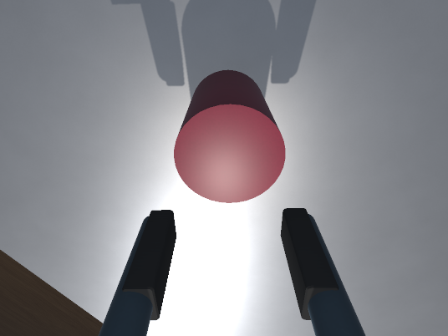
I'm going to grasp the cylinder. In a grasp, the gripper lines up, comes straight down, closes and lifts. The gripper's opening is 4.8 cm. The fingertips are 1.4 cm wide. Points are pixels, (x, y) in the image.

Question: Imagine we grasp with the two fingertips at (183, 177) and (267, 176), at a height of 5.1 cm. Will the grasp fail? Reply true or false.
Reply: true
